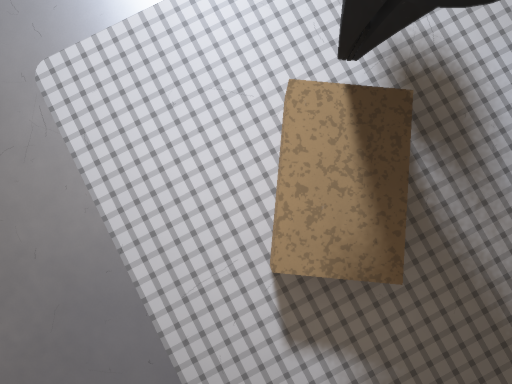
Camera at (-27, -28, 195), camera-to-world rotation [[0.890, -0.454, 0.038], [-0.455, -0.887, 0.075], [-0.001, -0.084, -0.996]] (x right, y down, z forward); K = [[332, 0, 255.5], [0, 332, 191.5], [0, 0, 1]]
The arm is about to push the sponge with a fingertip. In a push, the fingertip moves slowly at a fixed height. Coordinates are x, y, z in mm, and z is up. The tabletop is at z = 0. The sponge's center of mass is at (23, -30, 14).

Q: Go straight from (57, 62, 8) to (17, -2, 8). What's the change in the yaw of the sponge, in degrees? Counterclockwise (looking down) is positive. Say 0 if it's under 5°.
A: 9
